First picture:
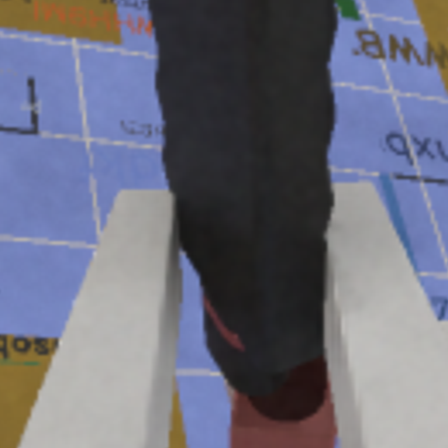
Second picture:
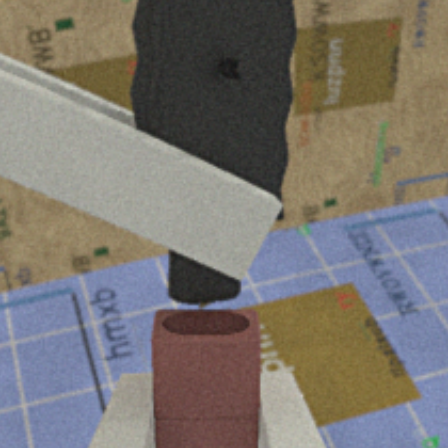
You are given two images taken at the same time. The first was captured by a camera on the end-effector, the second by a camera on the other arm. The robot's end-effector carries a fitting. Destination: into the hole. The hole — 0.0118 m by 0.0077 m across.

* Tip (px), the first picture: [247, 357]
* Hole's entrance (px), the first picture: [288, 372]
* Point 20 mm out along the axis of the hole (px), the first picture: [299, 235]
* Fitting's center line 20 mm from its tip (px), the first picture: [242, 205]
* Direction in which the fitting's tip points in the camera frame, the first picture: [0.07, 0.75, 0.66]
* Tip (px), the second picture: [204, 295]
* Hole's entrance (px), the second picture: [206, 322]
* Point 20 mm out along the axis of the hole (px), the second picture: [204, 175]
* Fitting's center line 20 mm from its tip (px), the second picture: [211, 149]
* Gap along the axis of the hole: 0.0024 m
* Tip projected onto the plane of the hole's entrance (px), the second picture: [204, 311]
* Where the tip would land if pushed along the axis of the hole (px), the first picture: [247, 371]
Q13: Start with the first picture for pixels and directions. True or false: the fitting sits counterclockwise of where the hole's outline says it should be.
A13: True.
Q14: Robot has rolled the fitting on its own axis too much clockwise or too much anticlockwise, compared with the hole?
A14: anticlockwise
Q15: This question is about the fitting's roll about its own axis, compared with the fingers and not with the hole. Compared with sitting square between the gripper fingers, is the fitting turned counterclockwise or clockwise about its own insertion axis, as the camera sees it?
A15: Counterclockwise
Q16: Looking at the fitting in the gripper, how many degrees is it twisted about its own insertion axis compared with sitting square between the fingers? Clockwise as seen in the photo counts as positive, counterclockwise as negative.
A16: -24°
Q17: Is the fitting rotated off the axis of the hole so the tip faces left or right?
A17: Right
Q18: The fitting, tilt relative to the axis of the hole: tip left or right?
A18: Right
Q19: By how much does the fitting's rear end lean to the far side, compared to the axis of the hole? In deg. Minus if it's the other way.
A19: 3
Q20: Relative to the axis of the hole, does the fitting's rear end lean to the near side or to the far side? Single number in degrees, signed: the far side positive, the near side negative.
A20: 3
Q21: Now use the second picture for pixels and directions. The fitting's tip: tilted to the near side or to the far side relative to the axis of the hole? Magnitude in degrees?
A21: 3° to the near side
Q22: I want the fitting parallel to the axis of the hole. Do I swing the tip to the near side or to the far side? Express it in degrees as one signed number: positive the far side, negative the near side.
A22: 3
